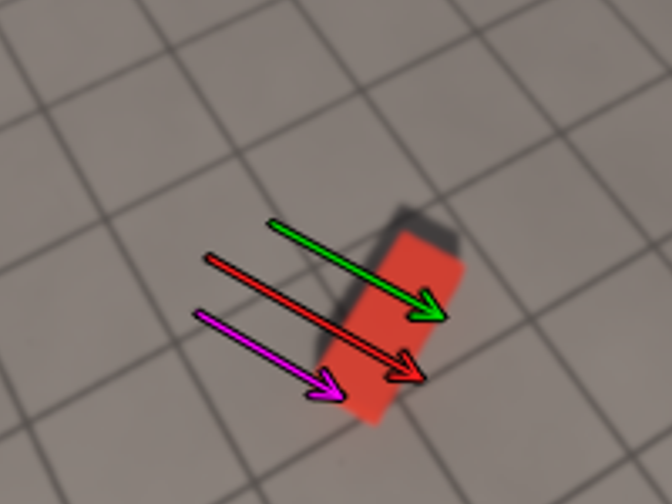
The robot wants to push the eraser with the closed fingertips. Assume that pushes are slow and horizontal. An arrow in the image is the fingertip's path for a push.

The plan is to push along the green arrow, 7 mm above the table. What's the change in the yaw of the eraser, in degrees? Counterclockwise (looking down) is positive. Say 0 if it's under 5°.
-54
